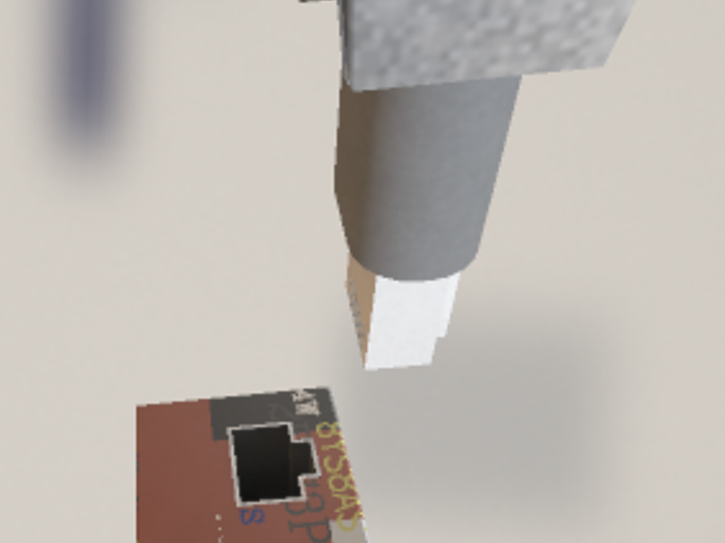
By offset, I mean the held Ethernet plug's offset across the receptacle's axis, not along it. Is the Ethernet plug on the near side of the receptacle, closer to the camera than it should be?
No
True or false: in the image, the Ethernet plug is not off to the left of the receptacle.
True
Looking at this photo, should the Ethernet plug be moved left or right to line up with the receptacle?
It should be moved left.
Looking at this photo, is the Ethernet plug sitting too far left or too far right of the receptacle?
It's sitting too far right.
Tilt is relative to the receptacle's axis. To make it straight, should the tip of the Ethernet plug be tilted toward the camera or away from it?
The tip should be tilted 11° toward the camera.
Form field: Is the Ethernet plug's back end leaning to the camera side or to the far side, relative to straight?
The back end leans 11° to the camera side.
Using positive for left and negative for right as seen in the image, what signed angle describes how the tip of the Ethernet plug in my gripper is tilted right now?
2°
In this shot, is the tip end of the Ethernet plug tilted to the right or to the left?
It's tilted to the left.
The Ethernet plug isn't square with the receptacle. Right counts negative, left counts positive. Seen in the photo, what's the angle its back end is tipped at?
-2°
